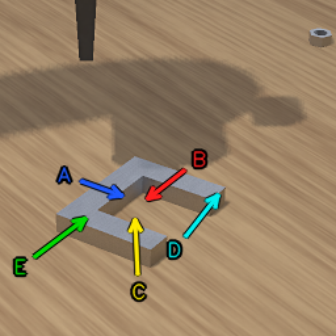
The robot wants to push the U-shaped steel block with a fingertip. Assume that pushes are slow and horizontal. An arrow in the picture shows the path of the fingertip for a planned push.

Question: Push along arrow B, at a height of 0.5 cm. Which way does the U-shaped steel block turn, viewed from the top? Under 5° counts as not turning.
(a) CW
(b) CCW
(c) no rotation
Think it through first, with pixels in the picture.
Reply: The push goes from (184, 170) to (148, 198).
In the picture, it goes mostly left.
The center of mass is at (132, 205).
The push's line passes through the center of mass.
Pushing left, through the center of mass, slides it with almost no turn.
Answer: c
